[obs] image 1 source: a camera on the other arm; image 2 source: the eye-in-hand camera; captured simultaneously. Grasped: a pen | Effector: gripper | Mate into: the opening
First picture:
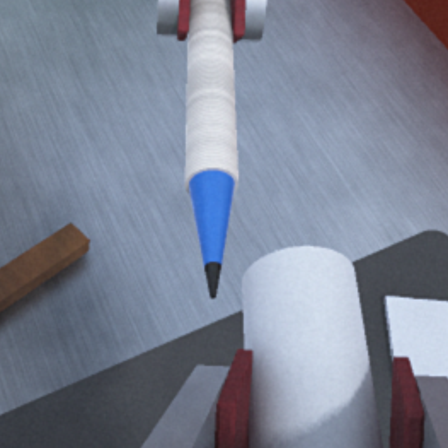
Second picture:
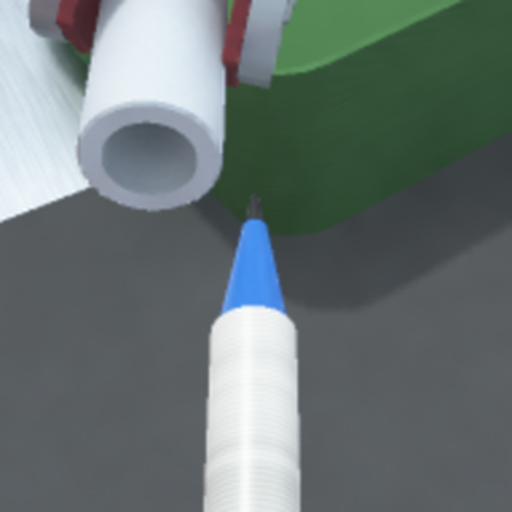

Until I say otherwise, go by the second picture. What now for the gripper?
Move the pen 12.0 mm to the left and 4.5 mm toward the viewer. Then push it straight in.
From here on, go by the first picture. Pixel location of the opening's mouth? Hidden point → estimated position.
(298, 277)
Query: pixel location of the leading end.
(213, 297)
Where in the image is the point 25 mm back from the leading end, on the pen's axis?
(211, 164)
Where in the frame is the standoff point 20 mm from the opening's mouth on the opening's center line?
(287, 169)
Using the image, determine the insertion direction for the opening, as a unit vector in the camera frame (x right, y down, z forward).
[0.12, 0.69, -0.72]
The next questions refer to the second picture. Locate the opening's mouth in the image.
(149, 159)
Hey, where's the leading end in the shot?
(254, 196)
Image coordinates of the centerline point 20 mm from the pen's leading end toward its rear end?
(253, 329)
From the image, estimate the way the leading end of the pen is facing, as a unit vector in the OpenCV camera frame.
[-0.02, -0.69, 0.72]
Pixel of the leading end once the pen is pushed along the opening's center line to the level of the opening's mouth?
(254, 195)
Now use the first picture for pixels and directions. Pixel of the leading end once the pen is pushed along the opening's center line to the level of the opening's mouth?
(213, 298)
